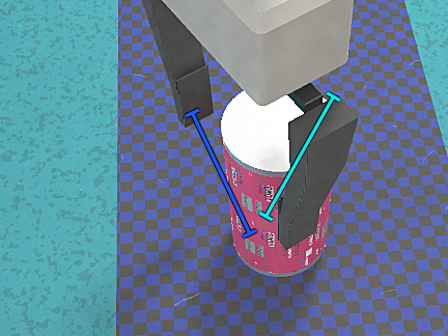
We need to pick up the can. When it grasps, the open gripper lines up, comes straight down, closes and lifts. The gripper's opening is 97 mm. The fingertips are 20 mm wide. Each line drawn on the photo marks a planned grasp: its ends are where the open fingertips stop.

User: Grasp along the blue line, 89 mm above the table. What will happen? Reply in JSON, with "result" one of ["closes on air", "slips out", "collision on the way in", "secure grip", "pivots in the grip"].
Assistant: {"result": "slips out"}
